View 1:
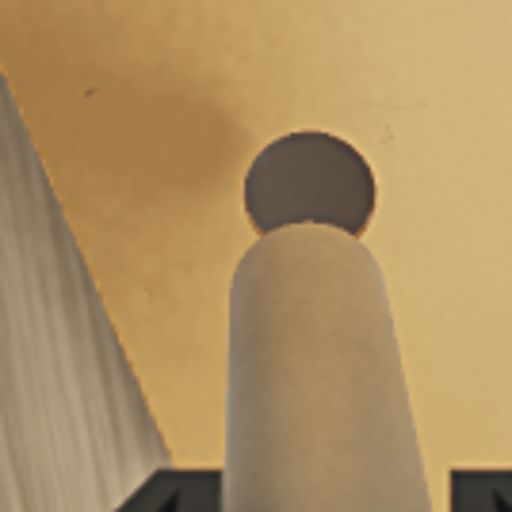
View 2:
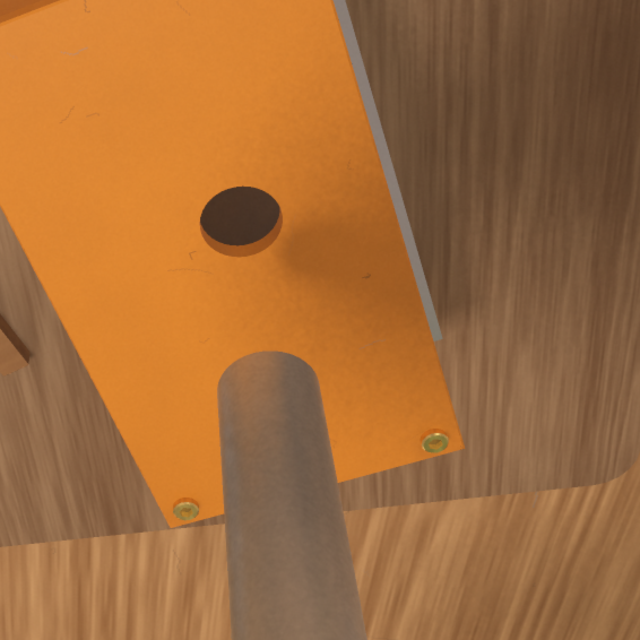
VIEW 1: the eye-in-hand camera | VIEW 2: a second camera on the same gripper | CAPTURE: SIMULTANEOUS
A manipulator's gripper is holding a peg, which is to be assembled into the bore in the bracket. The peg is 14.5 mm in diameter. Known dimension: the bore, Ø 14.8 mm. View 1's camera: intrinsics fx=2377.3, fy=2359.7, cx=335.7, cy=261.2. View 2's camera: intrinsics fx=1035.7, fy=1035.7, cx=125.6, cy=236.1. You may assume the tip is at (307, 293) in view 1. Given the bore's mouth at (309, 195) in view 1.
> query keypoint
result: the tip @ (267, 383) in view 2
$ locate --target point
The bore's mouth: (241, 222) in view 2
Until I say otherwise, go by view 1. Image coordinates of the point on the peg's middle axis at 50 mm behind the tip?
(323, 477)
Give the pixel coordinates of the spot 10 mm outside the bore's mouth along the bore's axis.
(308, 217)
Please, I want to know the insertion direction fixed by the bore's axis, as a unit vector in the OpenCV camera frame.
[0.00, -0.26, 0.97]
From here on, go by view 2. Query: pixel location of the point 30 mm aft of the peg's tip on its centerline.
(287, 548)
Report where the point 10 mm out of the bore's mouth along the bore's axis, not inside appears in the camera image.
(246, 252)
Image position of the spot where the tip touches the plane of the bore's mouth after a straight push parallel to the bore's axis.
(239, 226)
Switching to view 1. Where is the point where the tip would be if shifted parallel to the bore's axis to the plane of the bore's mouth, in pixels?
(312, 188)
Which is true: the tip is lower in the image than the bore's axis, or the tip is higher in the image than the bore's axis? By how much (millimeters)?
higher, 0.8 mm
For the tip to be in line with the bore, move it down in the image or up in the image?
down
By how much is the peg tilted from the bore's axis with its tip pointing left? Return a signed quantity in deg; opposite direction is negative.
2
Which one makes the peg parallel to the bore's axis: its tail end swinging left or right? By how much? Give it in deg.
left, 2 deg
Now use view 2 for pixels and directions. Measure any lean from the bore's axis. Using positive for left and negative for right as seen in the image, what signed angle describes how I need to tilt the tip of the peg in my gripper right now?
2°
